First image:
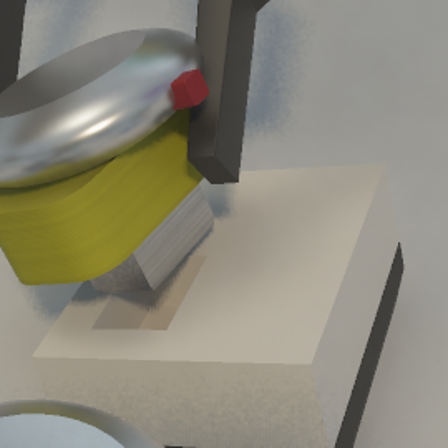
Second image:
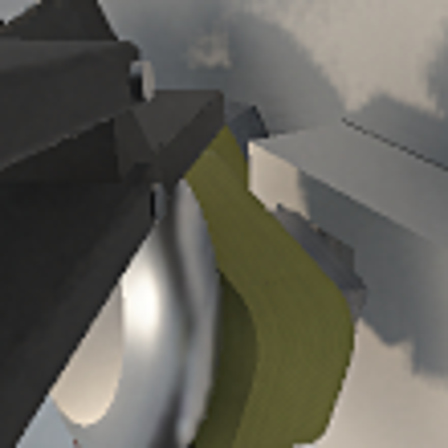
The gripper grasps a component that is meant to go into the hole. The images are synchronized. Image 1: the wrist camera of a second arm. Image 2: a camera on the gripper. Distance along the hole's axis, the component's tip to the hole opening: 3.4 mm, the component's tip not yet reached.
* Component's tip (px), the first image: (158, 258)
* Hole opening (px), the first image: (151, 291)
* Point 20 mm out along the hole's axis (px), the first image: (127, 211)
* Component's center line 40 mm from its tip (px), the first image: (77, 98)
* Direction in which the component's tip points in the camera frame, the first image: [0.43, 0.82, 0.37]
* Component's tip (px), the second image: (321, 284)
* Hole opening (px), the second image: (314, 266)
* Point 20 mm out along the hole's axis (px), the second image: (218, 294)
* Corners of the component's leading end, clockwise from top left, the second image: (298, 212), (369, 288), (344, 359), (277, 280)
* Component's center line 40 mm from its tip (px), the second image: (110, 304)
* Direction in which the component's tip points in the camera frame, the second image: [0.74, -0.03, 0.68]
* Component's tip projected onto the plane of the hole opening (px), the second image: (336, 279)
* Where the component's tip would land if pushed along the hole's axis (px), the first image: (161, 271)
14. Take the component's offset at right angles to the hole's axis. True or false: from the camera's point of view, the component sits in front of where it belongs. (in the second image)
True
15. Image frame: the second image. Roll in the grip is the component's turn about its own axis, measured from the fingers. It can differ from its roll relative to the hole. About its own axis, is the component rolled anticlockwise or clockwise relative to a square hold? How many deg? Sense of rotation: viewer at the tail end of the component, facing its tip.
Clockwise, 16°
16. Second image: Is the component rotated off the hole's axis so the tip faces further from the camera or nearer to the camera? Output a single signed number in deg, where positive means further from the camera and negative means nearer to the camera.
6
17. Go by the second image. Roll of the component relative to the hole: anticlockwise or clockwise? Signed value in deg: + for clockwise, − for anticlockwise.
13
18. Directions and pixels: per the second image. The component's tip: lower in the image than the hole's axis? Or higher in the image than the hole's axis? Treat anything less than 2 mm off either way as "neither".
Lower
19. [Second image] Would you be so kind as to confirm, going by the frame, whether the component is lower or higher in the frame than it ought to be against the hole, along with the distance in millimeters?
Lower, 3.5 mm
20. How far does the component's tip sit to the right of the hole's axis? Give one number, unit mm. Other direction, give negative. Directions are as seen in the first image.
3.4
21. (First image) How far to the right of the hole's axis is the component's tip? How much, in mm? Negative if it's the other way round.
3.4
